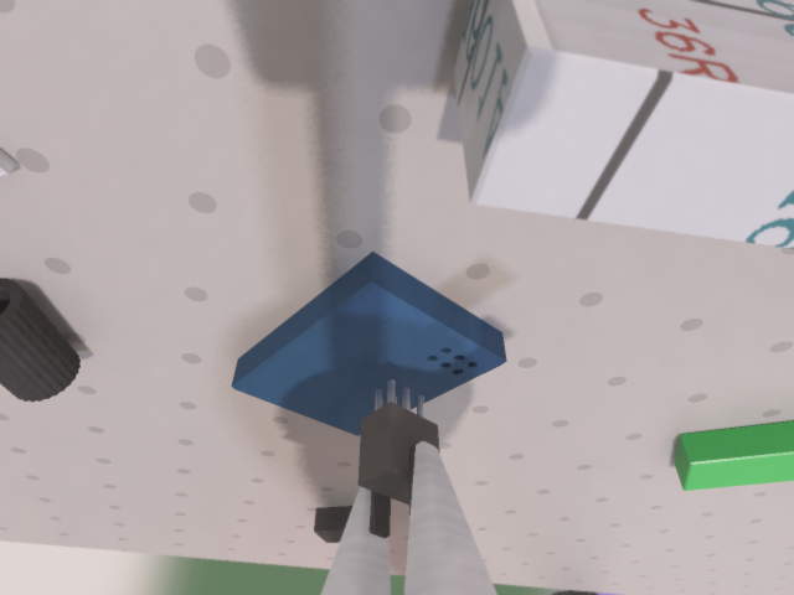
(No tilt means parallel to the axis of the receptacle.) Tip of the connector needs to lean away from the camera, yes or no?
No

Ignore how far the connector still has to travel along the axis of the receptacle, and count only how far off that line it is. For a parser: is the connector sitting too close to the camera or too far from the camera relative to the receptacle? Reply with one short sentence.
It is too far from the camera.

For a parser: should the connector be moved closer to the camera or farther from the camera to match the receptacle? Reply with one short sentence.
It should be moved closer to the camera.

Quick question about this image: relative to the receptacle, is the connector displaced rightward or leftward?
It's displaced leftward.

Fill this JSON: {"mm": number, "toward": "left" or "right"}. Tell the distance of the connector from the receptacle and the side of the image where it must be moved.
{"mm": 14, "toward": "right"}

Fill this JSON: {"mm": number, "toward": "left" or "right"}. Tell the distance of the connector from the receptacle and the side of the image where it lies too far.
{"mm": 14, "toward": "left"}
